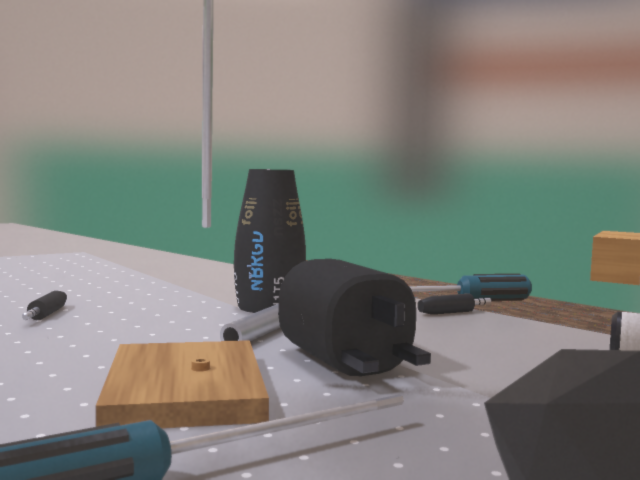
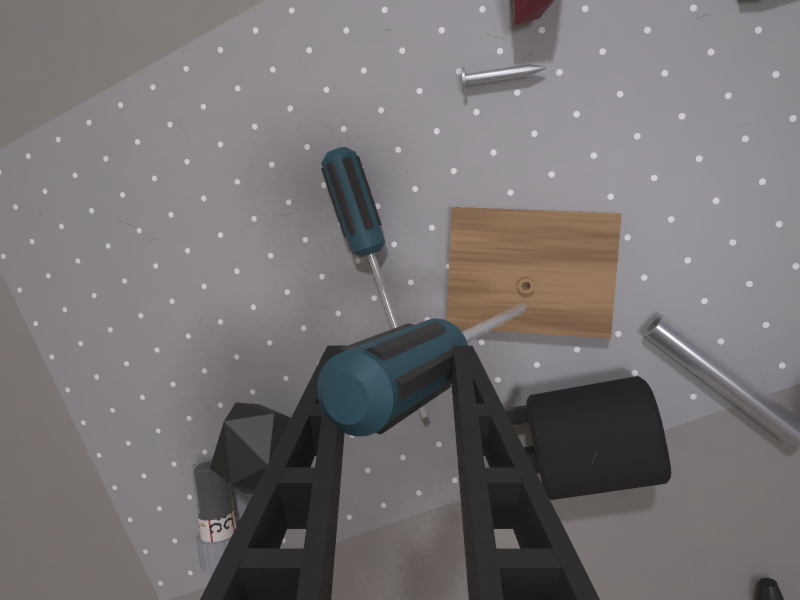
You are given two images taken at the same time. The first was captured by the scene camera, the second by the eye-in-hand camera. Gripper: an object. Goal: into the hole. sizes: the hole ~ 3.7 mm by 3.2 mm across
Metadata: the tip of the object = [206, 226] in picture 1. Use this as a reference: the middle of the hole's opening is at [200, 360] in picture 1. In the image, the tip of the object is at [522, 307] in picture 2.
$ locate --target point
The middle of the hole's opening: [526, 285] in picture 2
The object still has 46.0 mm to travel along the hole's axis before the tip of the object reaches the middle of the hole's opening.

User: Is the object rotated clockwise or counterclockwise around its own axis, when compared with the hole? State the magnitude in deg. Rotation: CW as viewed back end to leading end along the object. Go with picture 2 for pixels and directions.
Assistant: Hard to tell from this view: probably between 10° clockwise and 20° counterclockwise. I'd look again from closer, or from another side.
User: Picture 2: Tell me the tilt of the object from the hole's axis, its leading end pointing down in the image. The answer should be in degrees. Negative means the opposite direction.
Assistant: 1
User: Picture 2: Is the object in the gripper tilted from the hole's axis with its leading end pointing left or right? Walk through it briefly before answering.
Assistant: Leading end at [522, 307]
50 mm back along its center line: [474, 332]
If it were straight, that would be at [525, 337]
The difference has a component of 50.9 px left
At about 3.91 px/mm, that's 50.9 / 3.91 = 13.0 mm
Its back end leans asin(13.0 / 50) = 15° that way, so its leading end points right
=> Right
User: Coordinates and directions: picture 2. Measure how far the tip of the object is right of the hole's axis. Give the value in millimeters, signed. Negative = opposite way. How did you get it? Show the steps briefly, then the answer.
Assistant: Leading end at [522, 307], hole at [526, 285]
Gap along the axis ≈ 46.0 mm
Pushed straight in, it lands at [521, 289]
Its miss has a component of 4.7 px left
Scale that way ≈ 2.55 px/mm
Offset = 4.7 / 2.55 = 1.8 mm
=> -1.8
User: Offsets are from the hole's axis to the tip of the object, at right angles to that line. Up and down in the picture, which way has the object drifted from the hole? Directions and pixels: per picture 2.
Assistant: Down
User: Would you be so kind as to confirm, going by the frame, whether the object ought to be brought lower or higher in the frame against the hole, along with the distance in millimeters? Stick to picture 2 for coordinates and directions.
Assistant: Higher, 1.6 mm
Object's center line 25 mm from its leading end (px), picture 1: [207, 152]
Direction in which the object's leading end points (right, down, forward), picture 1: [-0.07, 0.93, 0.36]
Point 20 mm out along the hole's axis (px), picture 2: [527, 292]
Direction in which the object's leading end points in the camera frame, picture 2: [0.42, -0.12, 0.90]
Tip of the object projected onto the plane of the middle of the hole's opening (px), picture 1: [205, 361]
